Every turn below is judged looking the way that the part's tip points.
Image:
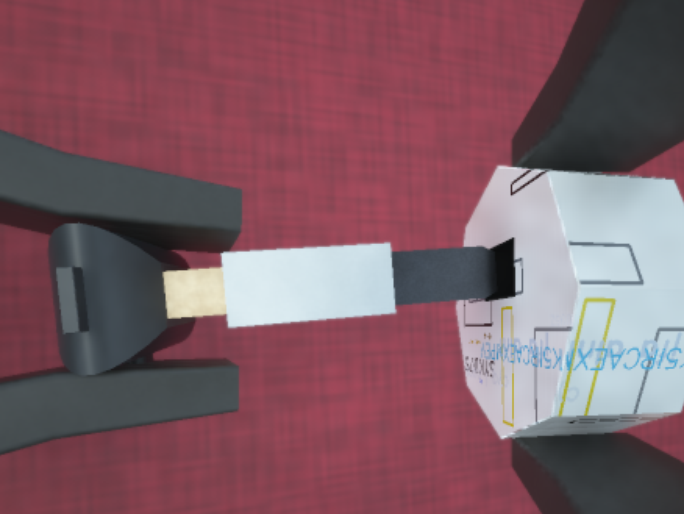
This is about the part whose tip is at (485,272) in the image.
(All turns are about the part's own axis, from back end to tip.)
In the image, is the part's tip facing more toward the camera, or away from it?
away
